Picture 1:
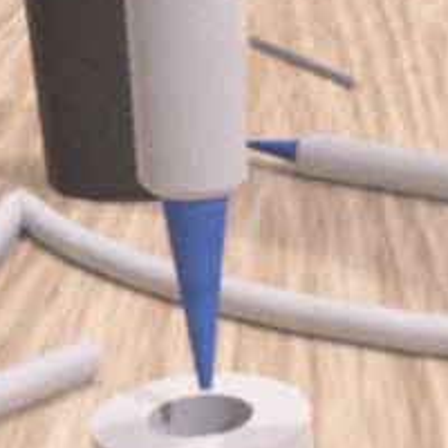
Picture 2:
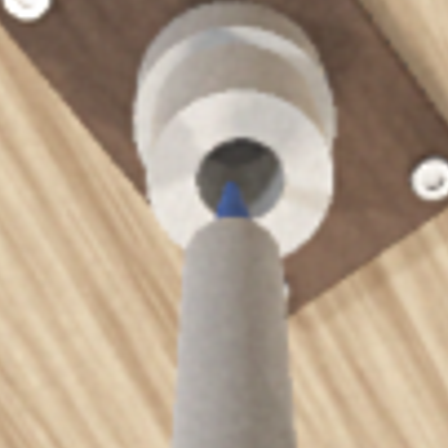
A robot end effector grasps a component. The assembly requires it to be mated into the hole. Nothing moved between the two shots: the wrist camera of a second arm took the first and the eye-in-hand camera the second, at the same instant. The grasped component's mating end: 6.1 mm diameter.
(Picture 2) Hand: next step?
It's lined up and straight, so push it straight in.
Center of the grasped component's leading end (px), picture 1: [205, 388]
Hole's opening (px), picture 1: [200, 415]
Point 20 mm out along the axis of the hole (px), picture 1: [181, 208]
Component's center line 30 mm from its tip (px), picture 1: [186, 62]
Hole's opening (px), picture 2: [240, 180]
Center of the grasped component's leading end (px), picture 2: [232, 187]
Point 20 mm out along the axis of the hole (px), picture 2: [247, 249]
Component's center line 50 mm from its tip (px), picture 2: [234, 417]
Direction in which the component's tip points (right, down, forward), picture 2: [-0.03, -0.39, 0.92]
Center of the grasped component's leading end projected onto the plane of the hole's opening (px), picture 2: [231, 177]
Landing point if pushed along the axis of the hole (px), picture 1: [208, 418]

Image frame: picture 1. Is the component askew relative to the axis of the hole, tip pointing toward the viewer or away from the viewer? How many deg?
0°
